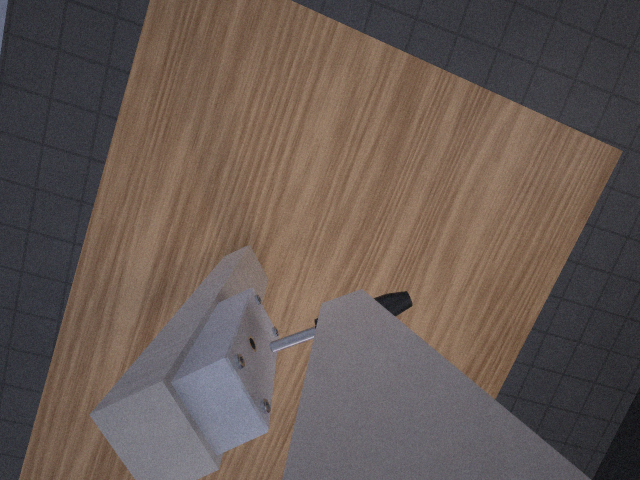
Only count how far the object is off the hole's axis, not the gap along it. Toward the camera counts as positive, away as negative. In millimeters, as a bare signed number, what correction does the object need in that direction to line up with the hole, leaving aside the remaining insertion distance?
-9.5

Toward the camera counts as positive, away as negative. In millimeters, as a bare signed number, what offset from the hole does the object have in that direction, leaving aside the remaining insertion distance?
9.5

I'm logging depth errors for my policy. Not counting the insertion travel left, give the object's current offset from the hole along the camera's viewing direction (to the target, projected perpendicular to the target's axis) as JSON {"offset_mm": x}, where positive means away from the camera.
{"offset_mm": -9.5}

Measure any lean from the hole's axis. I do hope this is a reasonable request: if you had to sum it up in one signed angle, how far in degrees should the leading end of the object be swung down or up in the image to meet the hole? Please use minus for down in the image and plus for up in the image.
-5°

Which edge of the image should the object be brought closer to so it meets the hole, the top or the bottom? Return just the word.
top

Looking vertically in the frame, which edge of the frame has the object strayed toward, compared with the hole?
The bottom edge
